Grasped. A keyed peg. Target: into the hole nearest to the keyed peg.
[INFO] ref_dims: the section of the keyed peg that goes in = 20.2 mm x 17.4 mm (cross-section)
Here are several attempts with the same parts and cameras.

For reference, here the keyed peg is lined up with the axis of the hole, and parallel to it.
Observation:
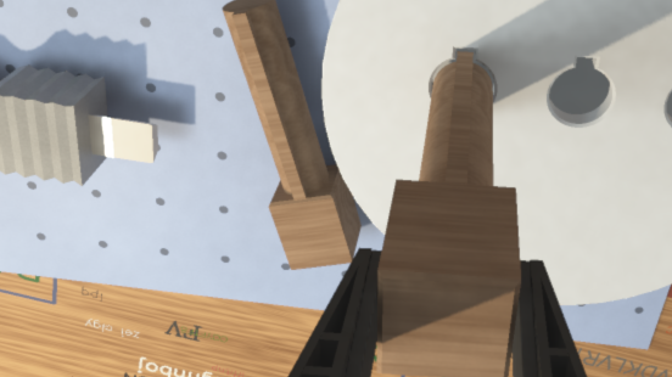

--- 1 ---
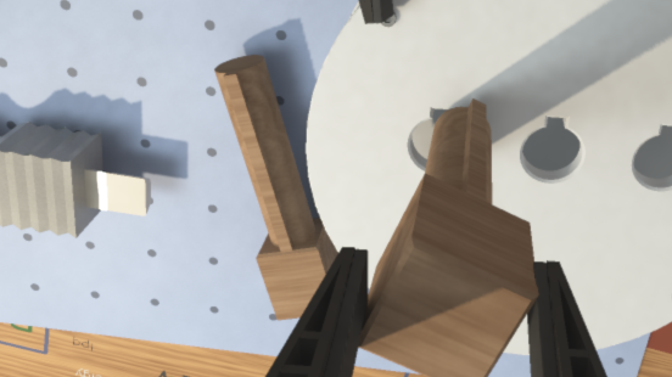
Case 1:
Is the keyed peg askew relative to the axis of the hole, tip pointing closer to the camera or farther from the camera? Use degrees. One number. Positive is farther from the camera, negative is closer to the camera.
5

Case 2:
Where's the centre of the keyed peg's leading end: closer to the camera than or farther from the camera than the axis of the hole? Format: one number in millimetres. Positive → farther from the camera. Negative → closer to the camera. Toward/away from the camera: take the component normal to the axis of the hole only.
-6.3

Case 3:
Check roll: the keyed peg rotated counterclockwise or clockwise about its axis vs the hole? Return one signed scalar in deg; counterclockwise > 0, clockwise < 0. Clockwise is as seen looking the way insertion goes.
-23
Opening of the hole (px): (440, 146)
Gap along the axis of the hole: 3.5 mm

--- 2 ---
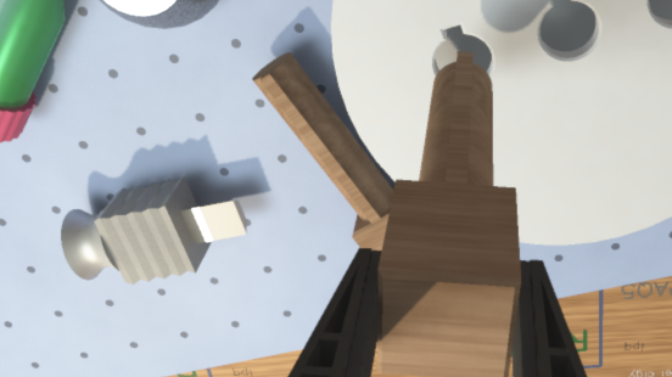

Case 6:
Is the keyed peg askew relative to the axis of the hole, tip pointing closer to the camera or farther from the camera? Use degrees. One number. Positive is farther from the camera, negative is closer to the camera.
-3

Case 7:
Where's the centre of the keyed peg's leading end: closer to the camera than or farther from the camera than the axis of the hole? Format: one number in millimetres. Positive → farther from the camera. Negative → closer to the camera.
-0.2

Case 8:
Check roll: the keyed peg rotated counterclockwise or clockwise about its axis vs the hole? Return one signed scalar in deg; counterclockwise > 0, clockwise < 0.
-22
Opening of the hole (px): (463, 63)
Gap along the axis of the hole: 22.3 mm

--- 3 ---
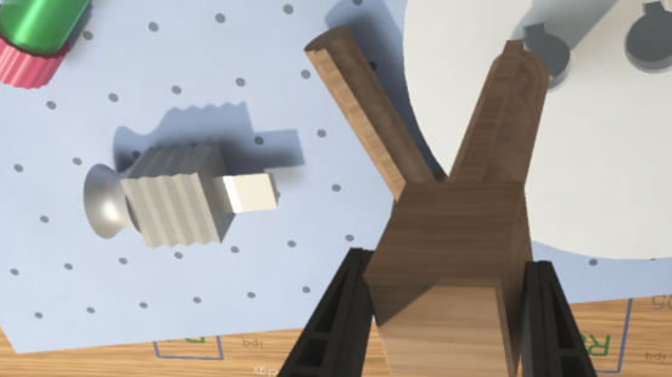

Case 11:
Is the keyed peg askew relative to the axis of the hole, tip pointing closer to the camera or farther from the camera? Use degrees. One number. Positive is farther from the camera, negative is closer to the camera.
-1

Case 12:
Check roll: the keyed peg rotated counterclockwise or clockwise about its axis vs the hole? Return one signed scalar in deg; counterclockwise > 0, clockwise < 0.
-4
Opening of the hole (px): (541, 63)
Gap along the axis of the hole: 10.0 mm

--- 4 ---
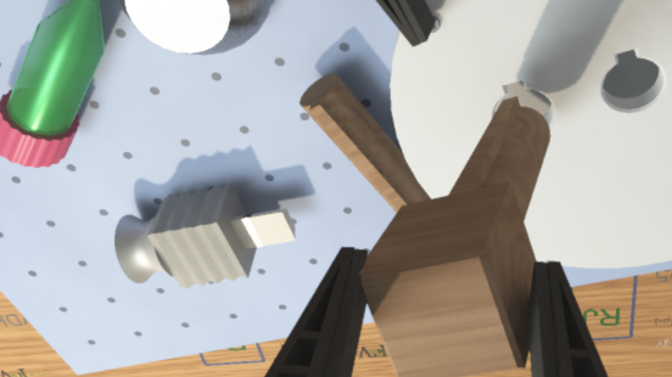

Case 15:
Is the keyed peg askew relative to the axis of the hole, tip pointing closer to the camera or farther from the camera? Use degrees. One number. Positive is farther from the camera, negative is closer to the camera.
18

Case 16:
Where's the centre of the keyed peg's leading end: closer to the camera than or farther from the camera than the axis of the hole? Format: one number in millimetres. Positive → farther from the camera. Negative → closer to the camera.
-3.1

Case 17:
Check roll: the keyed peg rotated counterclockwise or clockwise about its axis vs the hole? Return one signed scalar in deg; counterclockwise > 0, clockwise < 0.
2
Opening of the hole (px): (524, 115)
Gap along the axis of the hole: 14.0 mm
